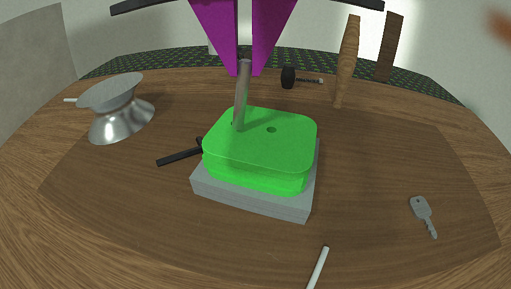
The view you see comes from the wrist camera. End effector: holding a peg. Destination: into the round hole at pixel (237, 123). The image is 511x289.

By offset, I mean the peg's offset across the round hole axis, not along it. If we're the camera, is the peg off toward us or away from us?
toward us
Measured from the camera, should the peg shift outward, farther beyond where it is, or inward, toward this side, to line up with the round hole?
Outward
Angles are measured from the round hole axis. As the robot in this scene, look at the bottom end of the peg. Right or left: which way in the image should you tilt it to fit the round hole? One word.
right
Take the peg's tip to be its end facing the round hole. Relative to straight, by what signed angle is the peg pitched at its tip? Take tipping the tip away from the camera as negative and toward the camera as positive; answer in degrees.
-4°
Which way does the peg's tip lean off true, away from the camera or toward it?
Away
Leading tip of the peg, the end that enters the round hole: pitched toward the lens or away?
Away
